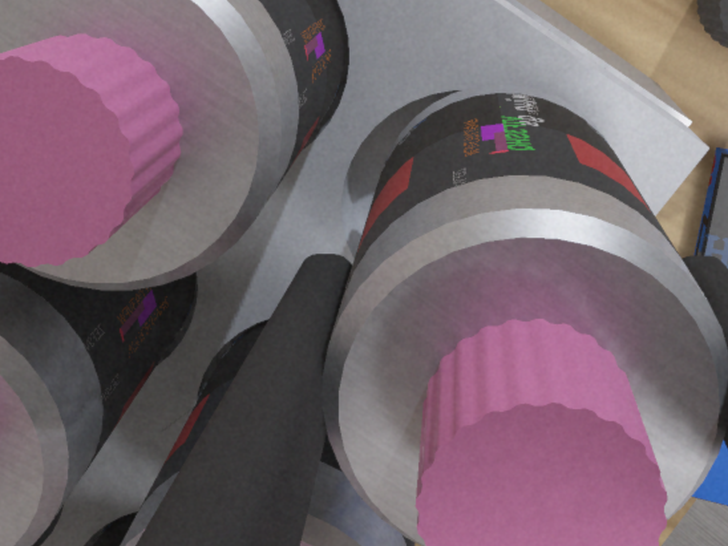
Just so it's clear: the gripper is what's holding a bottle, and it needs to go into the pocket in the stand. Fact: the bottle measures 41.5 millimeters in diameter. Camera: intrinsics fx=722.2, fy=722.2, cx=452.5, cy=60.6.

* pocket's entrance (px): (466, 211)
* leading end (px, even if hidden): (499, 198)
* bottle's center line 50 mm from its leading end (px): (524, 386)
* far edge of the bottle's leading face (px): (506, 297)
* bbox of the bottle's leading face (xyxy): [391, 93, 608, 297]
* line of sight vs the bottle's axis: 22.8°
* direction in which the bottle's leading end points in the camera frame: [0.01, -0.21, 0.98]
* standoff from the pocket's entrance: 2.1 mm
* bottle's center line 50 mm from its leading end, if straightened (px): (524, 386)
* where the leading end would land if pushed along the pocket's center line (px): (499, 193)
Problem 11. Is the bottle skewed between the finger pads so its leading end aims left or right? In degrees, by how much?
0.0°
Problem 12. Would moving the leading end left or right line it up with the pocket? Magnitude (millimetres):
left, 5.9 mm
